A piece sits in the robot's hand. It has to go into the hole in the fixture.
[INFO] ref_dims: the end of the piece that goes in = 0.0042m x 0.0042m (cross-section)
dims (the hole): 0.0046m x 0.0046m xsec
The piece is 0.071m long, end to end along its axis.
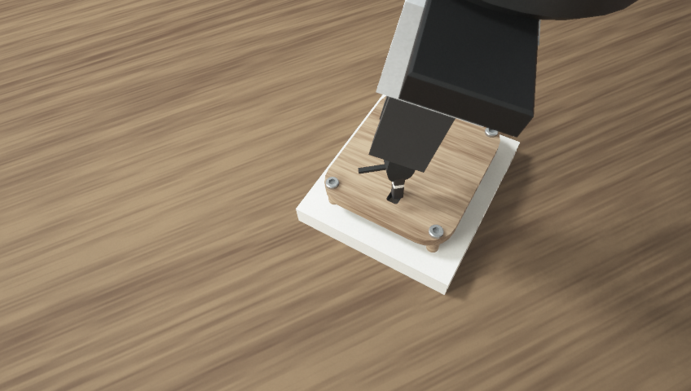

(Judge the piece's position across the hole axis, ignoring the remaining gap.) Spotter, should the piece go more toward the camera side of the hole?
Yes

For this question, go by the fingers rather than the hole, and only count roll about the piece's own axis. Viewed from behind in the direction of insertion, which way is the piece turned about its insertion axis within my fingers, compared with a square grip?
Anticlockwise

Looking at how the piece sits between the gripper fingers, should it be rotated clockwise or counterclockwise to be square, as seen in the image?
Clockwise

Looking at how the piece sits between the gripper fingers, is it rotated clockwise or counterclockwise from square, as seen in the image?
Counterclockwise

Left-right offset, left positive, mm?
-1.1 mm

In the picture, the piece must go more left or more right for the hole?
More left
